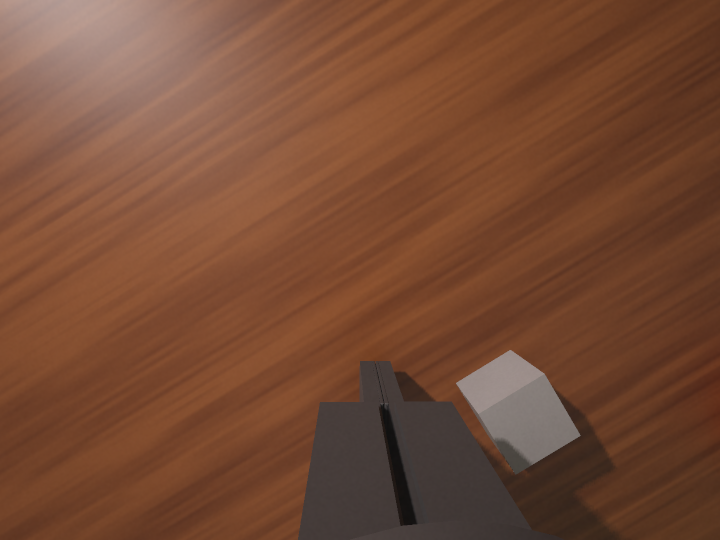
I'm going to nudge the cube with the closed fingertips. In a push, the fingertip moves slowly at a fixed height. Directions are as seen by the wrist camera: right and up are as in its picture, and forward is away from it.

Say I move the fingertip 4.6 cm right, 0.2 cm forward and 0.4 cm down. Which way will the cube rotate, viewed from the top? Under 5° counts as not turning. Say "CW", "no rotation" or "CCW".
CW

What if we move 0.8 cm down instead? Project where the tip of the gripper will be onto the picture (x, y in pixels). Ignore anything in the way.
[374, 413]

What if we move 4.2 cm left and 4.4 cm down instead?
[253, 517]
